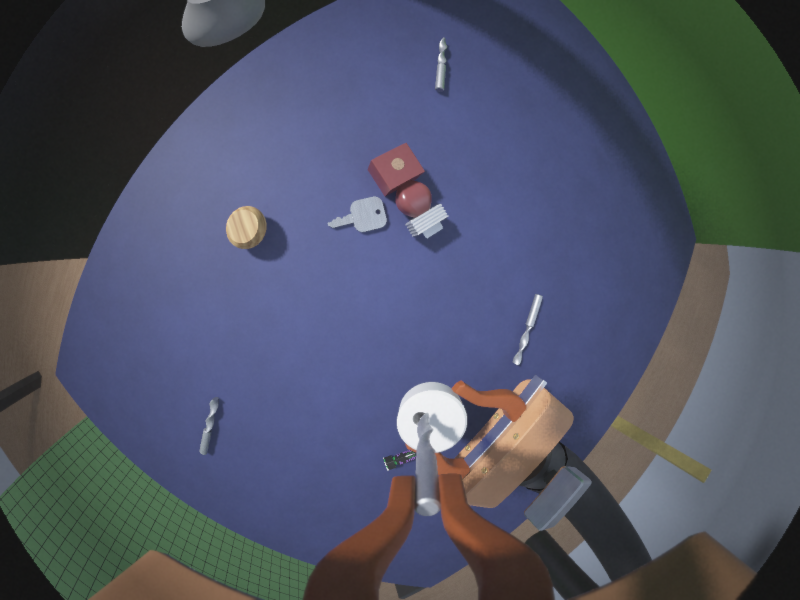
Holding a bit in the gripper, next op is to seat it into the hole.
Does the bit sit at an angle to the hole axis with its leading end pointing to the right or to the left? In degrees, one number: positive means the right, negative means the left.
0
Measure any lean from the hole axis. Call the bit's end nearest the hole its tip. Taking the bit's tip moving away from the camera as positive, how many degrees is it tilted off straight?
-3°
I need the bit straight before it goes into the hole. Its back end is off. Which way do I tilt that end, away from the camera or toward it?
Toward the camera.
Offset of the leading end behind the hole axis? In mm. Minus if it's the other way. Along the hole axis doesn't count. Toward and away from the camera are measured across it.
-3.2
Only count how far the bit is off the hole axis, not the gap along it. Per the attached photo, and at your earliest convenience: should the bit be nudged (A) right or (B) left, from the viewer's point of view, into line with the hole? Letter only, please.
B
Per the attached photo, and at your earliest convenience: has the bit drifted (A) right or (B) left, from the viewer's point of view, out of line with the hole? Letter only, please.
A
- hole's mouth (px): (420, 418)
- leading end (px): (425, 419)
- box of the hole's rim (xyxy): [412, 411, 428, 425]
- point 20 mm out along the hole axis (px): (420, 434)
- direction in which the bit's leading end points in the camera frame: [0.07, -0.02, 1.00]
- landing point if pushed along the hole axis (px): (424, 413)
